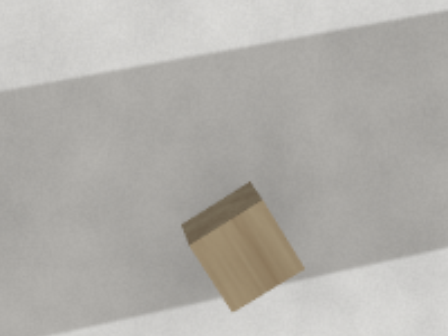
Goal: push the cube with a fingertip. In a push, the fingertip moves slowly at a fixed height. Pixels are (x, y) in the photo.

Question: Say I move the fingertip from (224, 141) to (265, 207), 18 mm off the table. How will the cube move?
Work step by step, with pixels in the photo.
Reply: In the photo, it goes mostly down.
The center of mass is at (241, 246). Projected to the push's height, it's at (245, 252).
The push's line passes right of the center of mass.
Pushing down, right of the center of mass, turns it clockwise.
Answer: It slides, and turns clockwise by about 30° (seen from above).
